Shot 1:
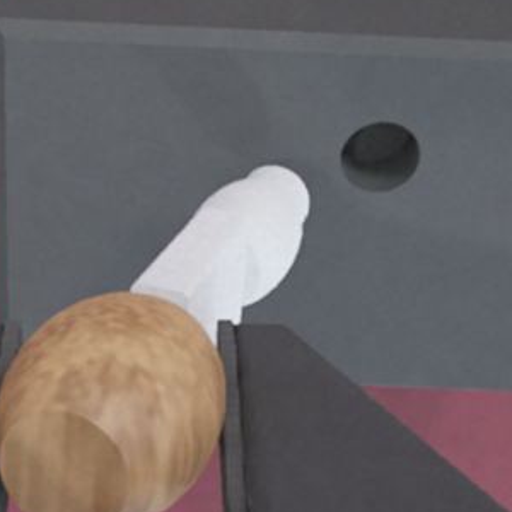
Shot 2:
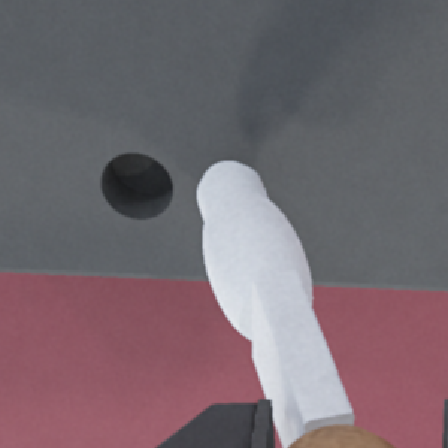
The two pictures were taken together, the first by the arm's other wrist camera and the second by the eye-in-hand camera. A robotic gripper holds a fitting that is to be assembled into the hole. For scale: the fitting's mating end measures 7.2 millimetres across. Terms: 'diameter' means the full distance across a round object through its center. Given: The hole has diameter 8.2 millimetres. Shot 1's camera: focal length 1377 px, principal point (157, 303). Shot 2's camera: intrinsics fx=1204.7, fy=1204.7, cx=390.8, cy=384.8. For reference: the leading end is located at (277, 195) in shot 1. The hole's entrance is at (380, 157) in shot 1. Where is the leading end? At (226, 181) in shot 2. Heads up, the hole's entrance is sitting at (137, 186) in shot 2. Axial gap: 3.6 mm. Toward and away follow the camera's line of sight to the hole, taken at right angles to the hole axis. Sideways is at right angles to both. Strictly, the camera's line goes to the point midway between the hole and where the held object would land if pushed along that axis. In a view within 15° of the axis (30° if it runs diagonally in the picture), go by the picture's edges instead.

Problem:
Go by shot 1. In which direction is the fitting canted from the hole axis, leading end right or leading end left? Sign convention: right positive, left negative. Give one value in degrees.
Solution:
14
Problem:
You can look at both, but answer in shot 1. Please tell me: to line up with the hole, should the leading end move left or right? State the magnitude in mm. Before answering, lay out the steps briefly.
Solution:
Leading end at (277, 195), hole at (380, 157)
Gap along the axis ≈ 3.6 mm
Pushed straight in, it lands at (275, 177)
Its miss has a component of 106.8 px left
Scale that way ≈ 9.76 px/mm
Offset = 106.8 / 9.76 = 10.9 mm
Final answer: 10.9 mm right
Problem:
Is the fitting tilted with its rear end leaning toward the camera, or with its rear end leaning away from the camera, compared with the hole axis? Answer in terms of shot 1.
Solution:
toward
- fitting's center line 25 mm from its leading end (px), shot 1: (211, 280)
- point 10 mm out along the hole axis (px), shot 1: (393, 207)
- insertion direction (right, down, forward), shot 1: [0.00, -0.57, 0.82]
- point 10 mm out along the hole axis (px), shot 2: (120, 227)
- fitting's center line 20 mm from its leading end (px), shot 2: (269, 300)
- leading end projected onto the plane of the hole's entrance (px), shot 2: (229, 167)
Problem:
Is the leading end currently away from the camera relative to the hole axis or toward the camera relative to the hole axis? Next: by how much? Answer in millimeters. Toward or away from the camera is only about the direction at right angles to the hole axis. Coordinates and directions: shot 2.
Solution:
6.2 mm toward
